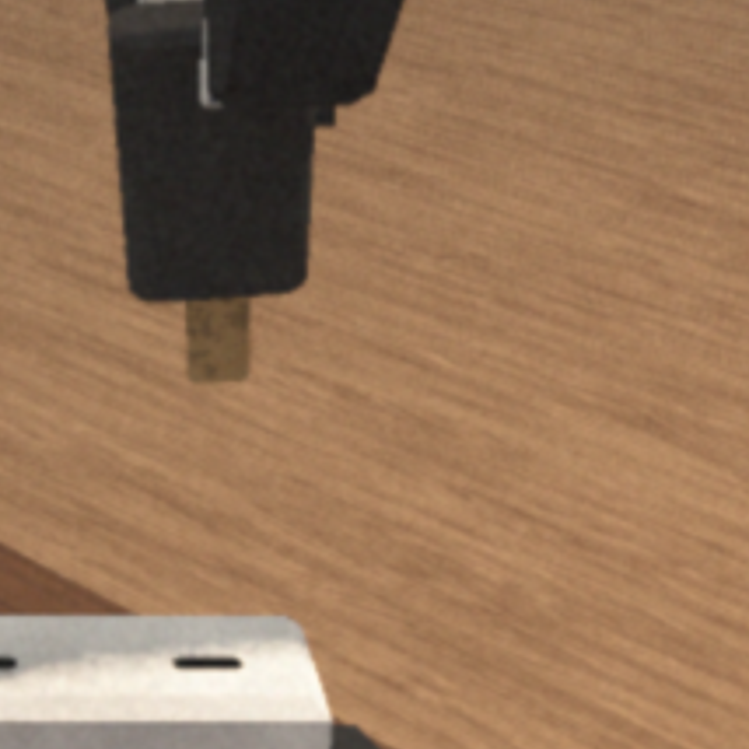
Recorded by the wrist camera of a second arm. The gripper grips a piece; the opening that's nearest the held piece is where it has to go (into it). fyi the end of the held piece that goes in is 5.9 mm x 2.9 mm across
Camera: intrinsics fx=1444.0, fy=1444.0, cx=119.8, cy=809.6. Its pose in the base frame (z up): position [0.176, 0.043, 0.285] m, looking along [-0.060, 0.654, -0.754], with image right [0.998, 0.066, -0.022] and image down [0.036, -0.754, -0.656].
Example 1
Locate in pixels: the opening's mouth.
(207, 663)
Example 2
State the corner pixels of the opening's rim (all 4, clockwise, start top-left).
(174, 657), (238, 657), (240, 669), (176, 669)
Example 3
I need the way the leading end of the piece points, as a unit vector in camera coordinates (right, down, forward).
[0.07, 0.51, 0.86]
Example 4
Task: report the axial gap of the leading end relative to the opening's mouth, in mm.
27.1 mm
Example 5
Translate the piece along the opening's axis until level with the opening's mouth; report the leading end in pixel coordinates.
(210, 638)
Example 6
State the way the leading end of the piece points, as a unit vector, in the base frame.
[0.04, 0.18, -0.98]
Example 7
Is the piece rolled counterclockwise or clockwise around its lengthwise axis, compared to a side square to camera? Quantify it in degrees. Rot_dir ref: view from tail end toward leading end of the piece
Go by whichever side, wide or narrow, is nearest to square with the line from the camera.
Counterclockwise, 2°
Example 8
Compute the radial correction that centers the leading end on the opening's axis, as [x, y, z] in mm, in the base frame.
[-0.2, -6.5, 2.6]
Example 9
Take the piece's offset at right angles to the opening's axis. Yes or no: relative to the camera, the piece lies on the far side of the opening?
Yes
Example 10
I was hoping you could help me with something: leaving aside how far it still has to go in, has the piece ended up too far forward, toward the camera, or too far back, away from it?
back
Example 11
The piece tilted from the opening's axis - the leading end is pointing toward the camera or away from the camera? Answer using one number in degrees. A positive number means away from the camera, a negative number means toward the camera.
+32
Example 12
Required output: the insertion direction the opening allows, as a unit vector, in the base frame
[0.00, -0.37, -0.93]
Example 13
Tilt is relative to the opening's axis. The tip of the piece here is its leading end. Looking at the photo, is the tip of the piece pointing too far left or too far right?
It's pointing too far right.
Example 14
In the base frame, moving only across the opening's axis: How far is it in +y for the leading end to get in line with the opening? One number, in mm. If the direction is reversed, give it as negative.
-6.5
